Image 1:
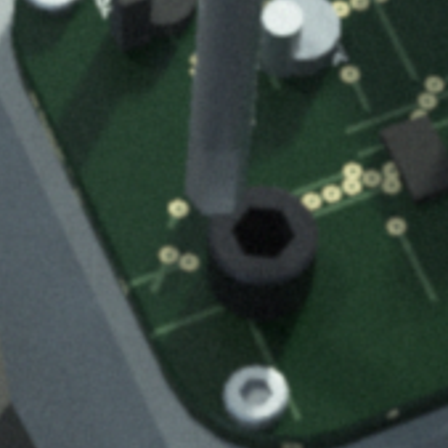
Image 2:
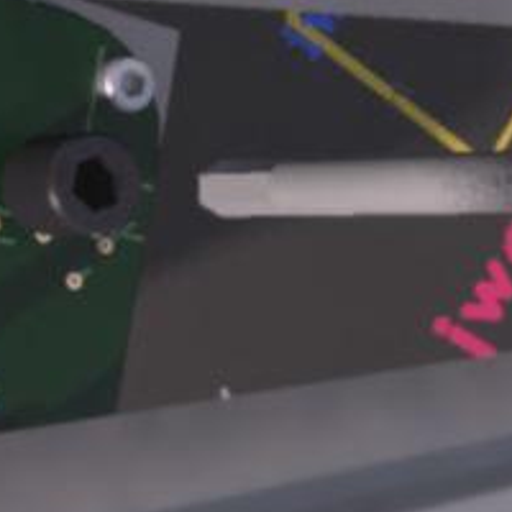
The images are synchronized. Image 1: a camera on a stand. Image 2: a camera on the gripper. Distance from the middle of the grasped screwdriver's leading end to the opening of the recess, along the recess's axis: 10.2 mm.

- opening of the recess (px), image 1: (263, 232)
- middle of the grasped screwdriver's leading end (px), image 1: (215, 192)
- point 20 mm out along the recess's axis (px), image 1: (270, 110)
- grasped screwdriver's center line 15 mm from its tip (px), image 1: (223, 93)
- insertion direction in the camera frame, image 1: [-0.07, 0.47, 0.88]
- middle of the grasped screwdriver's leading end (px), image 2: (218, 188)
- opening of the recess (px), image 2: (98, 182)
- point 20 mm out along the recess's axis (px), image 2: (250, 175)
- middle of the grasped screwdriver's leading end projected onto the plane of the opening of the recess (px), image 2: (144, 191)
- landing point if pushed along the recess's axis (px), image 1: (212, 253)

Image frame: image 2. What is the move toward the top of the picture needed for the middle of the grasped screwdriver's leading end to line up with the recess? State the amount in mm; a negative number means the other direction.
+1

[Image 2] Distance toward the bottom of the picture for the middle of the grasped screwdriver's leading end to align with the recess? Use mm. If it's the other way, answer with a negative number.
-1

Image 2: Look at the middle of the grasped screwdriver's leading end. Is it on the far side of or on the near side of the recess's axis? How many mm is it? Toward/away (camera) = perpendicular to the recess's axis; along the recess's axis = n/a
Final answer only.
far side, 5 mm

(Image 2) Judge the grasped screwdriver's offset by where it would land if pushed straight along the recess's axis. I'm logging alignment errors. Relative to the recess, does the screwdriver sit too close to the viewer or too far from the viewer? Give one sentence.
It sits too far from the viewer.

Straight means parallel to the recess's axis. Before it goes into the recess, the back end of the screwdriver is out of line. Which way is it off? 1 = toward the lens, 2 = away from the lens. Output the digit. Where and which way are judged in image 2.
1

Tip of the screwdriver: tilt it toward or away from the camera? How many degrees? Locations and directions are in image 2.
Toward, 2°

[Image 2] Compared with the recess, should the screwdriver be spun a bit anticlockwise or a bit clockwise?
clockwise

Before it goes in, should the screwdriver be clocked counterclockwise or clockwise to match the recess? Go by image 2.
clockwise

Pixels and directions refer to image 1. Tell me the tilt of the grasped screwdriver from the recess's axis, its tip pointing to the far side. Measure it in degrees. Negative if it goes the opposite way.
-2

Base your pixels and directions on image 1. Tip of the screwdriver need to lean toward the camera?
No
